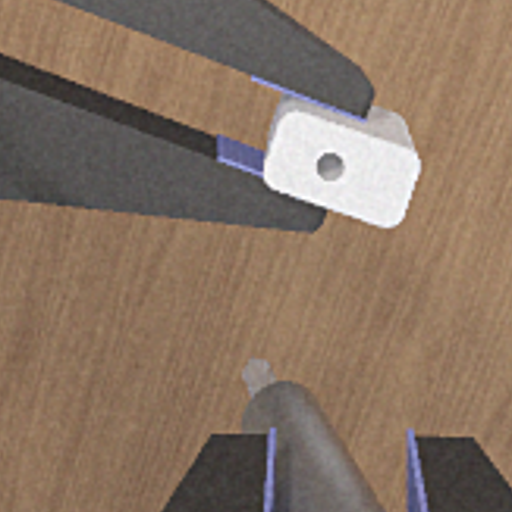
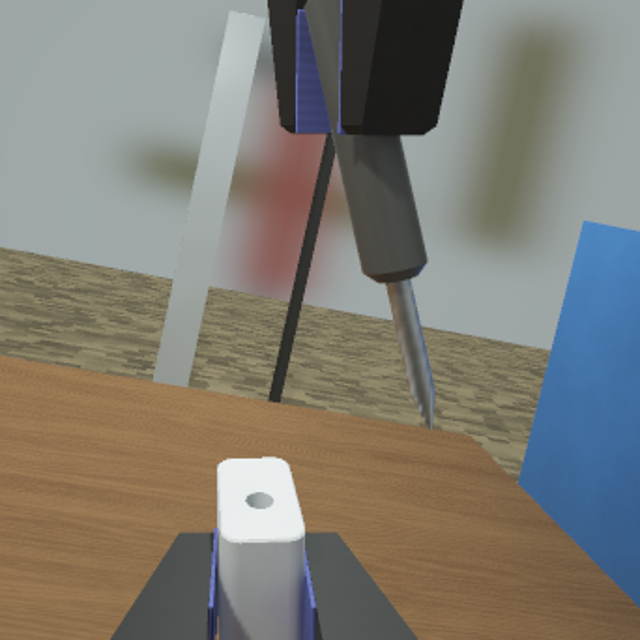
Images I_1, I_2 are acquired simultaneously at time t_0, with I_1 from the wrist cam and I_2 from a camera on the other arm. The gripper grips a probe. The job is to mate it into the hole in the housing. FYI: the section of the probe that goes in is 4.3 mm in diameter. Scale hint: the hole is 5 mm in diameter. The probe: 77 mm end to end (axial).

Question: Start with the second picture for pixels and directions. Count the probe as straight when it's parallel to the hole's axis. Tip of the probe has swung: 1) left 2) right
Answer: 2
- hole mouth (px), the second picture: [259, 500]
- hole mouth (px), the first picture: [330, 166]
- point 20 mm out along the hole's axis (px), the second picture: [260, 390]
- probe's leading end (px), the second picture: [430, 429]
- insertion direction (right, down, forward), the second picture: [-0.01, 0.99, 0.11]
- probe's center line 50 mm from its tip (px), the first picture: [317, 500]

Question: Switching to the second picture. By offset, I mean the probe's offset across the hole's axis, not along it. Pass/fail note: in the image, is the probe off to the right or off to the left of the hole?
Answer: Off to the right

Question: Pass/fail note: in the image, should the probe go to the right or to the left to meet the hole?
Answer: To the left
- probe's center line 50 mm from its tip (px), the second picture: [367, 142]
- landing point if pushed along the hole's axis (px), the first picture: [256, 320]
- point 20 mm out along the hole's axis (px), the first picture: [332, 205]

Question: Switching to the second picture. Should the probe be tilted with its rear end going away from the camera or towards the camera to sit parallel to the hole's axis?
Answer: towards

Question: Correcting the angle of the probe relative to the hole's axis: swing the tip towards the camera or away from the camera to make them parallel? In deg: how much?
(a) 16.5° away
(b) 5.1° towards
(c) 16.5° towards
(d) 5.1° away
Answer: d
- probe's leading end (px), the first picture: [251, 360]
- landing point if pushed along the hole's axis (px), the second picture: [427, 507]

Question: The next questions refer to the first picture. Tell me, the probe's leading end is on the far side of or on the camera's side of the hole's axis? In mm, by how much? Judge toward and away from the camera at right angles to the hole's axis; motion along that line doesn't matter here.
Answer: far side, 26.6 mm

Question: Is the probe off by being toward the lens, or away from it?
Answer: Away from the lens, 26.6 mm.

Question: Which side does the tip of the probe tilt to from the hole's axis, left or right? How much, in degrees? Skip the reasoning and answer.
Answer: left, 11.1°

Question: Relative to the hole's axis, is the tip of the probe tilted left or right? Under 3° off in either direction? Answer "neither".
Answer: left

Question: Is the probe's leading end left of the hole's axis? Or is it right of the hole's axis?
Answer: left

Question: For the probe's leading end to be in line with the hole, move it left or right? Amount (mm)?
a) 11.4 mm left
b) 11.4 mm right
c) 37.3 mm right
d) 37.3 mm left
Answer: b
